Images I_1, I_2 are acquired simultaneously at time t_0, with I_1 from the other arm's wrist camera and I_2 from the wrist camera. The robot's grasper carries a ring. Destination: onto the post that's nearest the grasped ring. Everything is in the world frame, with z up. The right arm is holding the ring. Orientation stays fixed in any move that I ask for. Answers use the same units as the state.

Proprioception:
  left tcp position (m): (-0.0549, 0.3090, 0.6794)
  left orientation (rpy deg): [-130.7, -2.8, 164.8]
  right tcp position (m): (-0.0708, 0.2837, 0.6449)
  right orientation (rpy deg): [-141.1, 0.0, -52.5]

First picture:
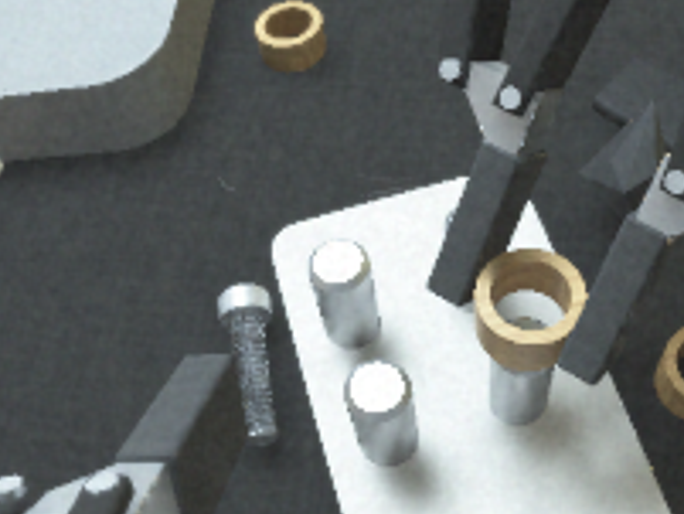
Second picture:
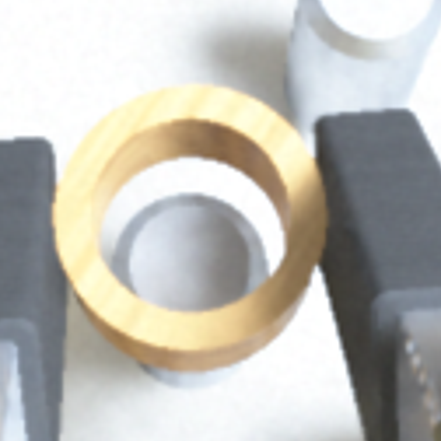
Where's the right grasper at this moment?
(-0.0708, 0.2837, 0.6449)
